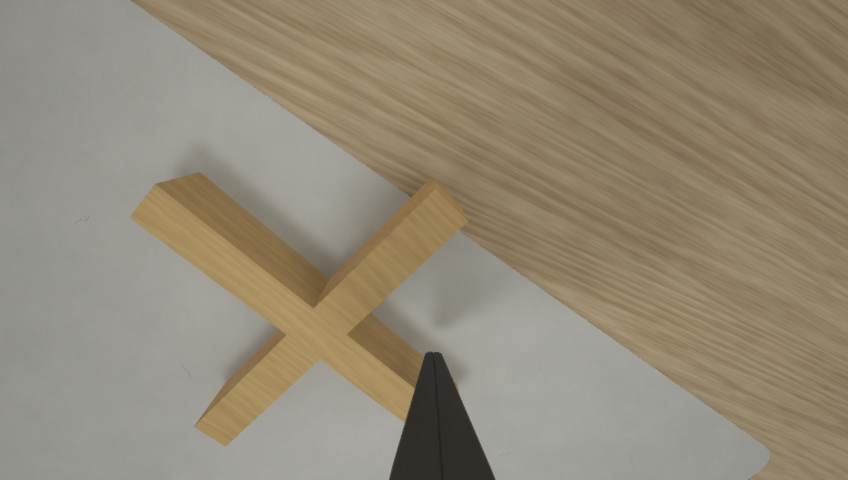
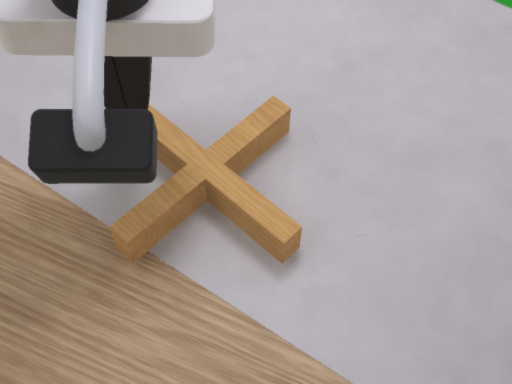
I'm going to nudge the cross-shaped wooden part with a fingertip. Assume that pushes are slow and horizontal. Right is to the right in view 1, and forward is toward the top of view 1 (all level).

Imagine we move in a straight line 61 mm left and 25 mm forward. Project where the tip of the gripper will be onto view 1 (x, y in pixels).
(301, 310)

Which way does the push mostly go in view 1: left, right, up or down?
left

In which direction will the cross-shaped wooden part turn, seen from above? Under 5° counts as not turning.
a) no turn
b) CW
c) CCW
a

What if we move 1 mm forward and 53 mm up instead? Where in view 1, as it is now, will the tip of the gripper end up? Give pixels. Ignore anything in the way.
(439, 452)

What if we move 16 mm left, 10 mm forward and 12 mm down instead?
(400, 323)

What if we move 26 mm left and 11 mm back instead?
(381, 373)
